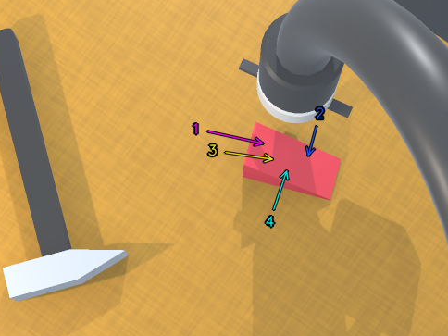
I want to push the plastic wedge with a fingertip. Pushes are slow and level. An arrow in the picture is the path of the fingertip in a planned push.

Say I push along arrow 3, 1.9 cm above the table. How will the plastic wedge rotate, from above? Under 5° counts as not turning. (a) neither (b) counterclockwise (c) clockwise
a

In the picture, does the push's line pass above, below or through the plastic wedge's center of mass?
Through it

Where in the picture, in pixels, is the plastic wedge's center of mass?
(279, 160)

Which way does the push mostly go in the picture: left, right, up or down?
right
